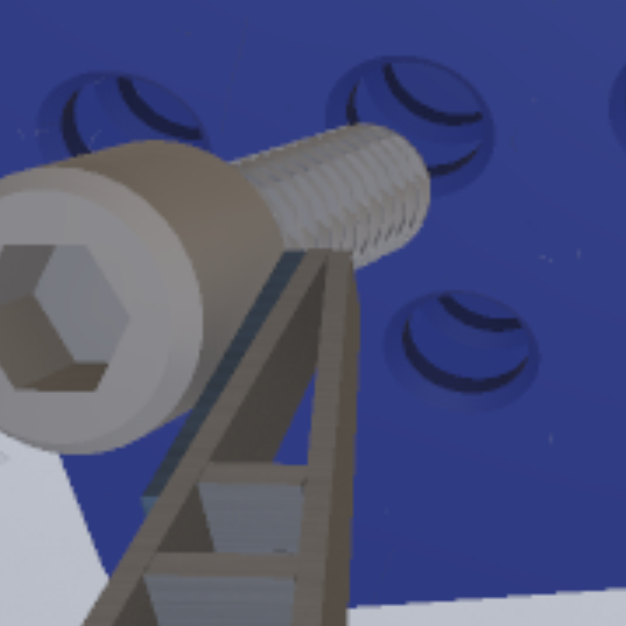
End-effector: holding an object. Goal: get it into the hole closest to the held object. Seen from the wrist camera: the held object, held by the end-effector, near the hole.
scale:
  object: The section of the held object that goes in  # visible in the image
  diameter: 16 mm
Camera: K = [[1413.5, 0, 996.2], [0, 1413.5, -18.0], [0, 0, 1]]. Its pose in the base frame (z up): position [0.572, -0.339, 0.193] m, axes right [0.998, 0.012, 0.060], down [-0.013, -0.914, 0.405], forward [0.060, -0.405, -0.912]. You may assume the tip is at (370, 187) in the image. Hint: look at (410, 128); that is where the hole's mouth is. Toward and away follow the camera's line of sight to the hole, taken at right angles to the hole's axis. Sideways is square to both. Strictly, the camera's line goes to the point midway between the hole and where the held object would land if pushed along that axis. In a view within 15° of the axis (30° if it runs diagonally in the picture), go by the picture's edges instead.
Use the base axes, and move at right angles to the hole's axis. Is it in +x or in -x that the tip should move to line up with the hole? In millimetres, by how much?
0 mm
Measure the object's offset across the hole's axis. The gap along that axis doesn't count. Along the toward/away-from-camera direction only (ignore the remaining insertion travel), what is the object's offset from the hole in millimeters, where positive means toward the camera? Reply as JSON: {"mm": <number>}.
{"mm": 1}
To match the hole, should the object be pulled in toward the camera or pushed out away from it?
Pushed out
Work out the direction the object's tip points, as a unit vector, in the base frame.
[0.15, -0.33, -0.93]
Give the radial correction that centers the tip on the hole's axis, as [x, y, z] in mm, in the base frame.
[-0.2, -0.8, 0.0]
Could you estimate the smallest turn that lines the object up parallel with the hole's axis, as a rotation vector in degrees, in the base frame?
[20, 9, 0]
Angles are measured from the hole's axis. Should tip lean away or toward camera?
toward
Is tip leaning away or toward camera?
away
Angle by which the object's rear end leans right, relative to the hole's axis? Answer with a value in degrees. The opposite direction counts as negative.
-19
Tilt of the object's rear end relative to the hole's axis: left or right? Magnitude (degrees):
19° left
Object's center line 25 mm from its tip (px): (238, 241)
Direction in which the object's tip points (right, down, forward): [0.09, -0.07, 0.99]
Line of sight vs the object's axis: 31°
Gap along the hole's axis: 15 mm
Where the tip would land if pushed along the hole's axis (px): (411, 123)
